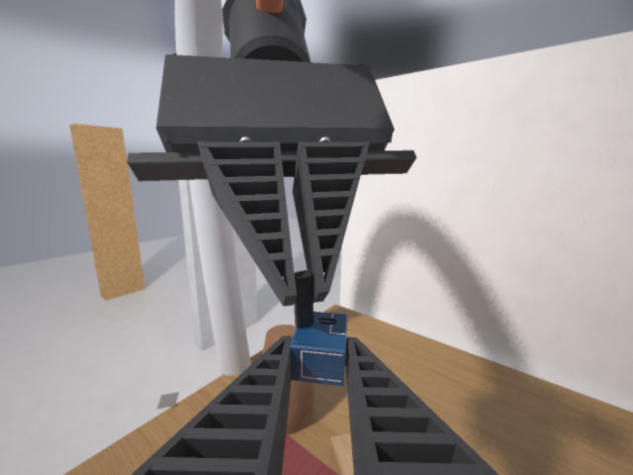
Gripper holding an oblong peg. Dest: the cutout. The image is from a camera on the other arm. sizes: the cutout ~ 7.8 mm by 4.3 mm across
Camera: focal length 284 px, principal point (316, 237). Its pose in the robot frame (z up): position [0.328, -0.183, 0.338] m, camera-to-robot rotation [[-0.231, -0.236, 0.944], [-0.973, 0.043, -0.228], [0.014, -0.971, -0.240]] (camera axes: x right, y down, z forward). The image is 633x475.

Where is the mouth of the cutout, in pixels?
(327, 320)
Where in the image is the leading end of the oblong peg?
(304, 324)
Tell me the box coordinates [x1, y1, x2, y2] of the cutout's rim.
[318, 317, 336, 324]
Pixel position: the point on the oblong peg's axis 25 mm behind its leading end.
(302, 273)
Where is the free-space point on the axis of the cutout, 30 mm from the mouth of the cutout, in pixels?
(329, 253)
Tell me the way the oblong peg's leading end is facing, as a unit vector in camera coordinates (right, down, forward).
[0.00, 0.88, 0.47]
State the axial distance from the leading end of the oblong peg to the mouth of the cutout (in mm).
1 mm
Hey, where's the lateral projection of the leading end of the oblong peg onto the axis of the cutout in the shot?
(327, 319)
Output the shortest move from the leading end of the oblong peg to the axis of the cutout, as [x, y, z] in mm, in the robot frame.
[1.3, -10.0, 0.3]
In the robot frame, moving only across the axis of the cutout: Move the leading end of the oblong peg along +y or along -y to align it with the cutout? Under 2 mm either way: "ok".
-y
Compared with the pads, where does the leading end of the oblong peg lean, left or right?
Right
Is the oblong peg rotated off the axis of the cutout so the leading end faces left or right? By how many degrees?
Right, 1°
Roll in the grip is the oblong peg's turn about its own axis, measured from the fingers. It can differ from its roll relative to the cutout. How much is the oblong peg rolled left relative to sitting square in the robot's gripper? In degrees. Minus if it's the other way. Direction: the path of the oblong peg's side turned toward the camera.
-5
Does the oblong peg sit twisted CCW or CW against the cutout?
It sits twisted 25° CCW.
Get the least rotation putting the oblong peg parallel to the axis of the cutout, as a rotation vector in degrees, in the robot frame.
[3, 9, 0]
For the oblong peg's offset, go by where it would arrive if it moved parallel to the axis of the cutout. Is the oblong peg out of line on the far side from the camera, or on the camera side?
On the camera side, 4 mm.
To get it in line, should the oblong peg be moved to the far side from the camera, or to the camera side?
To the far side from the camera, 4 mm.
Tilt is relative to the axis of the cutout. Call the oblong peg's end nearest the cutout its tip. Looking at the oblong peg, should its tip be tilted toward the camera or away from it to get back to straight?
toward
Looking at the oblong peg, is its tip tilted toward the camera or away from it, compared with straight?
away
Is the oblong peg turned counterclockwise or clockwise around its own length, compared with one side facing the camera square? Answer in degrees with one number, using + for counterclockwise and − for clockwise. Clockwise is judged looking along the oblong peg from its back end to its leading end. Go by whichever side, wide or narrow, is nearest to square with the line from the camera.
14
